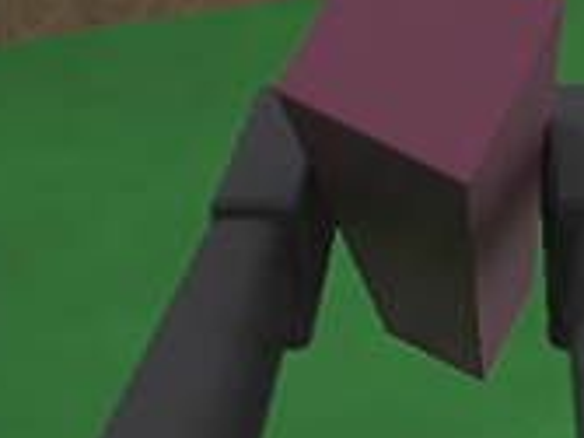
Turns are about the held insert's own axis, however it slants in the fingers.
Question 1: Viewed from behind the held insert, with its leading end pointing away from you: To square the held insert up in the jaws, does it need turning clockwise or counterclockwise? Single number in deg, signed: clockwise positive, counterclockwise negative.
-27
